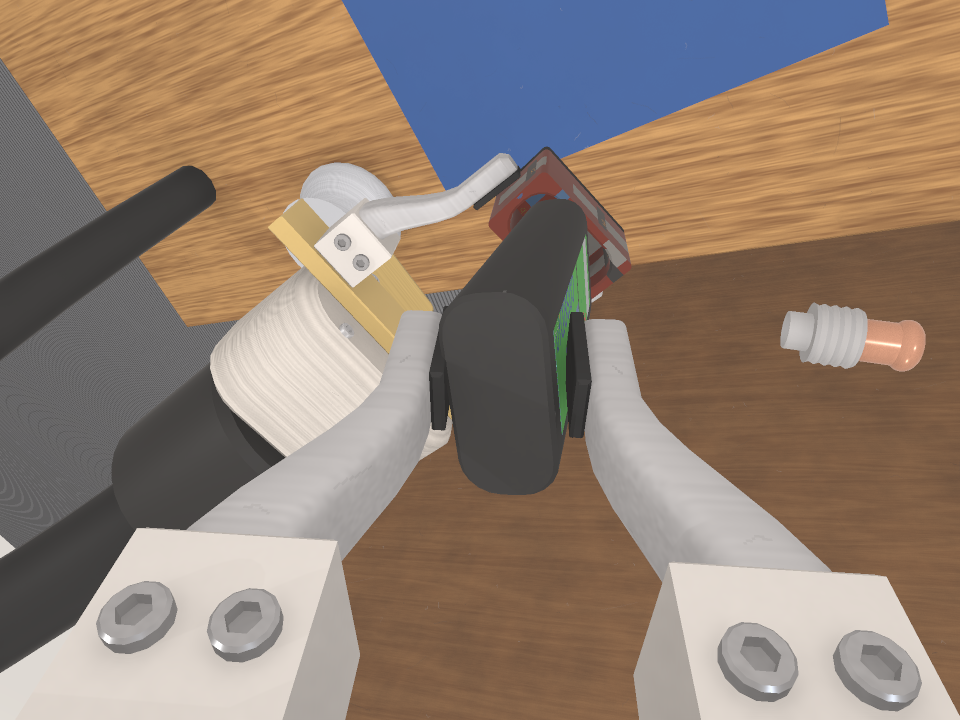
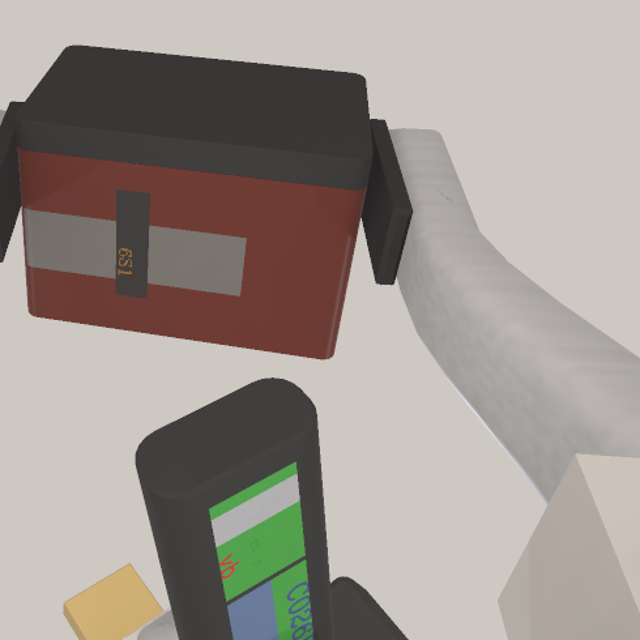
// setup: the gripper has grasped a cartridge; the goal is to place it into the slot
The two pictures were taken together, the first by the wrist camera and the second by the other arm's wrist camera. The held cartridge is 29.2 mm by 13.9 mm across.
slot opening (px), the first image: (560, 245)
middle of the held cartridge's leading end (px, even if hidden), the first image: (558, 265)
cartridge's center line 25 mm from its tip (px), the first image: (543, 300)
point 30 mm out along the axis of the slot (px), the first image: (559, 295)
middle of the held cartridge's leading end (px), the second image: (226, 431)
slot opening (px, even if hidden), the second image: (188, 281)
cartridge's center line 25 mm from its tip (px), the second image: (242, 533)
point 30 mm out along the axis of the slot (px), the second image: (178, 442)
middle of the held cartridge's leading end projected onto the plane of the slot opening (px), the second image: (244, 262)
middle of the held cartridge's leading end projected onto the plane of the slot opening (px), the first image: (559, 215)
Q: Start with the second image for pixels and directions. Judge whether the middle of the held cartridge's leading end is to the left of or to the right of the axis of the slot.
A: right
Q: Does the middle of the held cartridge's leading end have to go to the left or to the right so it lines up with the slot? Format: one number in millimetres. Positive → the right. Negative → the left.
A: -7.0
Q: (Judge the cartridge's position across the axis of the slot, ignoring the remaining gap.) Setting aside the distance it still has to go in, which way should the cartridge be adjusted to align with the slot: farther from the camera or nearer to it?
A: Nearer
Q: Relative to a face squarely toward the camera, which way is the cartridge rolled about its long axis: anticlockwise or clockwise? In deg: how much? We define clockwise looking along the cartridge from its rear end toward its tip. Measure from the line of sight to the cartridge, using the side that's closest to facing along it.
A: 23° clockwise
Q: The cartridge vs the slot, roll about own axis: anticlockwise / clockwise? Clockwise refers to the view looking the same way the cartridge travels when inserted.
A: clockwise
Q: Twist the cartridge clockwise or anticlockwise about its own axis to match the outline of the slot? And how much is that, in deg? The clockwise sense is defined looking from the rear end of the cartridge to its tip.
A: 37° anticlockwise
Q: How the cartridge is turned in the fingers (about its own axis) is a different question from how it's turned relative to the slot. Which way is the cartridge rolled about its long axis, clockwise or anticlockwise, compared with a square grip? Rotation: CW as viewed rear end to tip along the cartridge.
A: anticlockwise
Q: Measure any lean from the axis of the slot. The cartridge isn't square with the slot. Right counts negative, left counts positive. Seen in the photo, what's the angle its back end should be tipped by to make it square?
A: 11°
